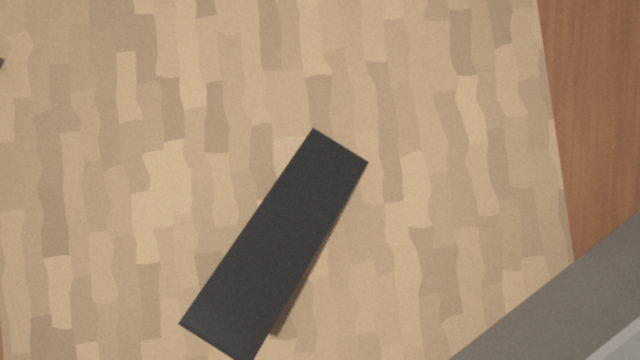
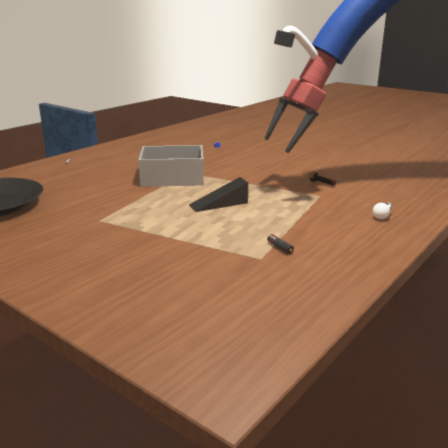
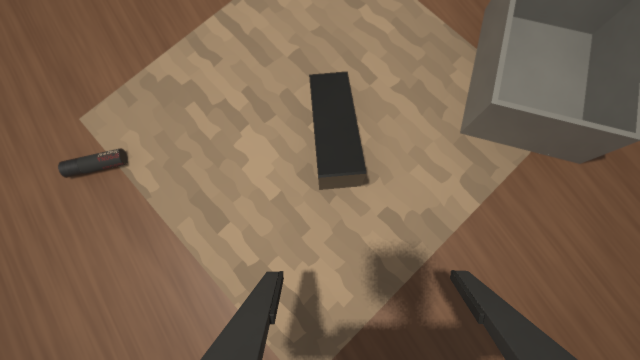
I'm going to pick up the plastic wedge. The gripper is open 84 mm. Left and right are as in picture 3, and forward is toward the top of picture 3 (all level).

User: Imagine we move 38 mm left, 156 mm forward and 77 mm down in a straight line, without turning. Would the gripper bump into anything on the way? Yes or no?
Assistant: No
